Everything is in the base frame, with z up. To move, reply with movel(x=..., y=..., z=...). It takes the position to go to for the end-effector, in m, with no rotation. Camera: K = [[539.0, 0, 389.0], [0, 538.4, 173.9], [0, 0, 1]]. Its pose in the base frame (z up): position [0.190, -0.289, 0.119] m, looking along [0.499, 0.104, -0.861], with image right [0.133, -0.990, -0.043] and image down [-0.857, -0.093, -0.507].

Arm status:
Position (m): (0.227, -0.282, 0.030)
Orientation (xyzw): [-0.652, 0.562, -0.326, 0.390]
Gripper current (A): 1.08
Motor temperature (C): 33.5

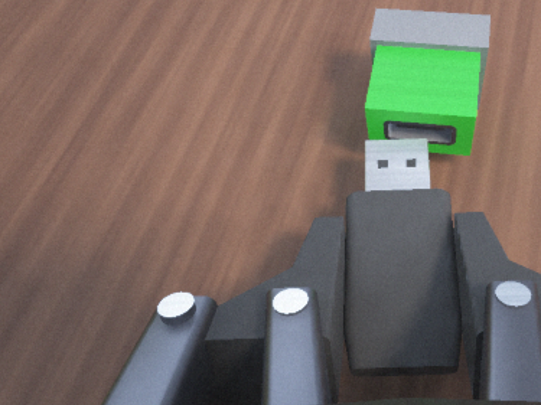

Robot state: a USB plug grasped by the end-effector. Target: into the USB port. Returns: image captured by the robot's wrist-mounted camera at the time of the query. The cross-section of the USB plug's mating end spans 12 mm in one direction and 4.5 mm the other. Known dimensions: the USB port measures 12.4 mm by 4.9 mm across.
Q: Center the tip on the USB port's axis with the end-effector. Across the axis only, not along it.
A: movel(x=0.227, y=-0.286, z=0.031)
